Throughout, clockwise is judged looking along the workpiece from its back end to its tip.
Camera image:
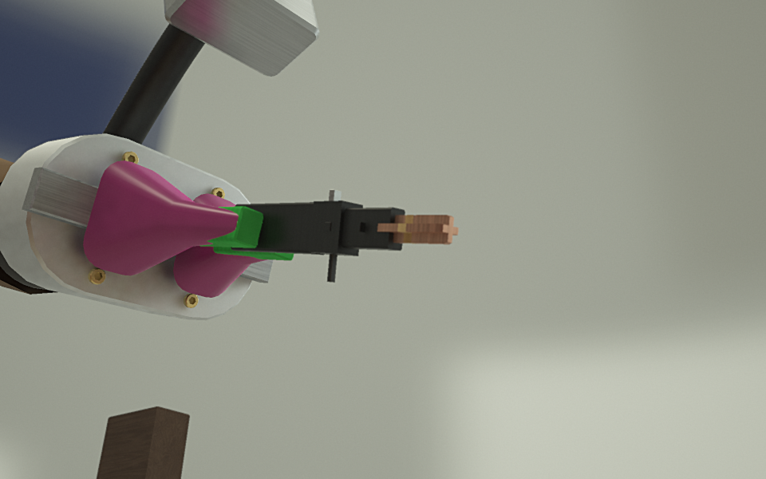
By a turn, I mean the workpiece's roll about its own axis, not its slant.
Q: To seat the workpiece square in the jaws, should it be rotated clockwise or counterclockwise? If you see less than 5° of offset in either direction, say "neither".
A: Counterclockwise
